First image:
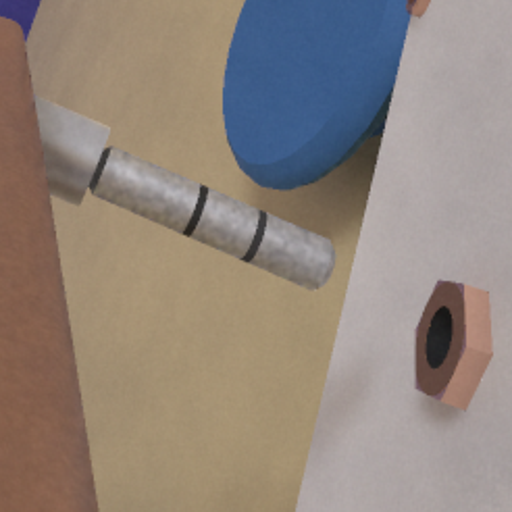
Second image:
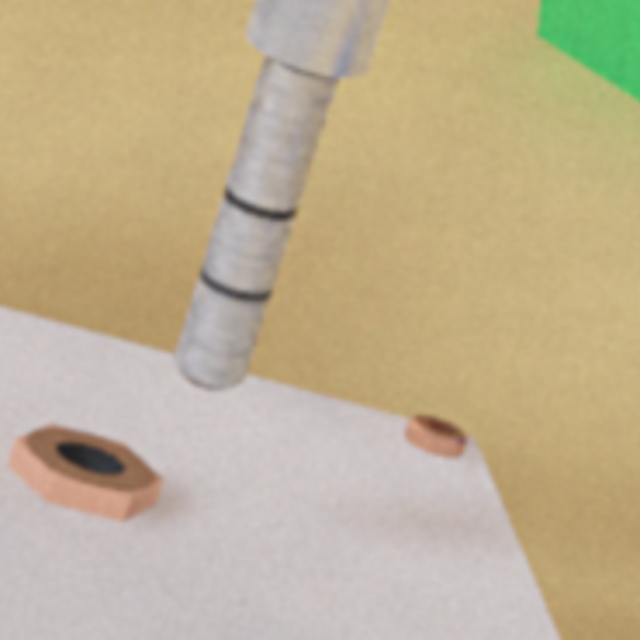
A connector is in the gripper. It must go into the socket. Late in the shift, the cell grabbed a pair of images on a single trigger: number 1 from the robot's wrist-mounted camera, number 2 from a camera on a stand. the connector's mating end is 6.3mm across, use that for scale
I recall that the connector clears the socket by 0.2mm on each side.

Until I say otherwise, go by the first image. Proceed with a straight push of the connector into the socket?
No. Tilt the connector's back end 5° down in the image and 3° away from the camera, pivoting on its tip. Shift the connector 3 mm down in the image and 7 mm towards the camera. Then slide it straight in.
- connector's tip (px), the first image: (327, 268)
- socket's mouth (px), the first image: (439, 337)
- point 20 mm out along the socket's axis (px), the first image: (260, 275)
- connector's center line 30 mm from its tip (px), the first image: (94, 167)
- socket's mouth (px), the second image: (90, 458)
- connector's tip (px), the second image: (206, 378)
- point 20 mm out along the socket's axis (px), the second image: (158, 251)
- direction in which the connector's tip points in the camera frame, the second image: [-0.25, 0.79, 0.56]
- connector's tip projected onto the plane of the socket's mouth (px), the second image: (166, 493)
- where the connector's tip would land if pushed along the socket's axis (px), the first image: (421, 300)
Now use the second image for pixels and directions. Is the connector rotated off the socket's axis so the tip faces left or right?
right
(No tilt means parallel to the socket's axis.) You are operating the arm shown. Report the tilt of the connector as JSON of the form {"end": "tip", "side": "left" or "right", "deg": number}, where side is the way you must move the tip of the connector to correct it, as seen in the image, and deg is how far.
{"end": "tip", "side": "left", "deg": 2}
